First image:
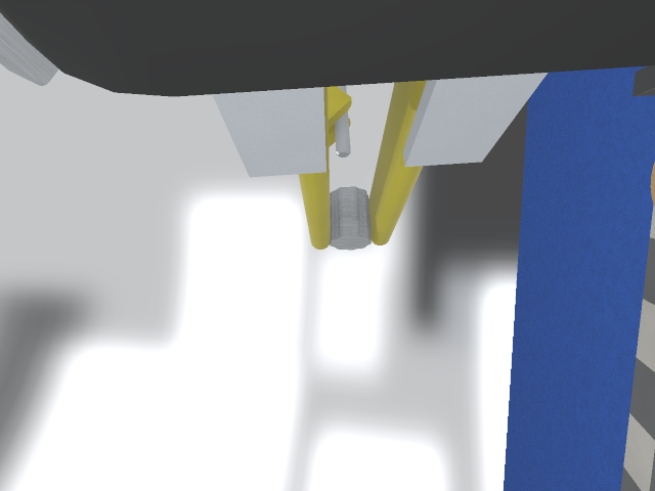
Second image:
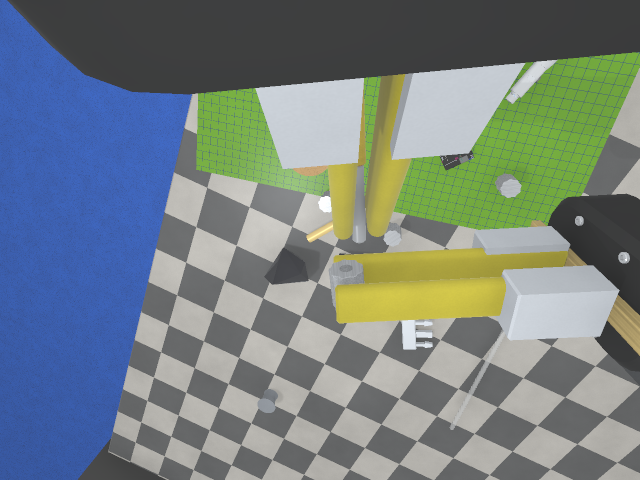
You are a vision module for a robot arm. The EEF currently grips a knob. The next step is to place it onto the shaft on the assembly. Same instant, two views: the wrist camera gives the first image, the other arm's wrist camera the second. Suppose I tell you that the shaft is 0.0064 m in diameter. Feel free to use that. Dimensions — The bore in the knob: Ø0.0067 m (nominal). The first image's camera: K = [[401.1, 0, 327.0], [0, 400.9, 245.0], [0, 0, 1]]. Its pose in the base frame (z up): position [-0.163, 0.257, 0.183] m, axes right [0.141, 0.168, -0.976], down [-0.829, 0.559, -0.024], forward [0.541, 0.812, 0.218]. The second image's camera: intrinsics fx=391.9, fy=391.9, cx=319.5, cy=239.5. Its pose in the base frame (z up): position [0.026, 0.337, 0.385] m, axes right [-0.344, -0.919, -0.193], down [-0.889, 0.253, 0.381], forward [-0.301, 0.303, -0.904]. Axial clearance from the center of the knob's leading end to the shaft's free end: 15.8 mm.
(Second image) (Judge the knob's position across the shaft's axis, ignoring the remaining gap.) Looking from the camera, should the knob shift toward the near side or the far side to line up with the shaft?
Near side
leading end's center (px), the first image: (348, 195)
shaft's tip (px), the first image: (343, 154)
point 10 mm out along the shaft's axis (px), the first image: (344, 175)
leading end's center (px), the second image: (346, 268)
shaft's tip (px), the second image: (359, 240)
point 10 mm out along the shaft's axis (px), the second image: (360, 258)
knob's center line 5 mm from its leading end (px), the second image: (346, 276)
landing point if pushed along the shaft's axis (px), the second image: (344, 240)
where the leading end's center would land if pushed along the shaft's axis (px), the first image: (346, 163)

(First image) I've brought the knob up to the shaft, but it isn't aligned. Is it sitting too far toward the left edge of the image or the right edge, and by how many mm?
The right edge, 1.0 mm

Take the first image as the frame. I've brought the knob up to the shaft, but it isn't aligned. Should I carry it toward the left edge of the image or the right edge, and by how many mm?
The left edge, 1.0 mm
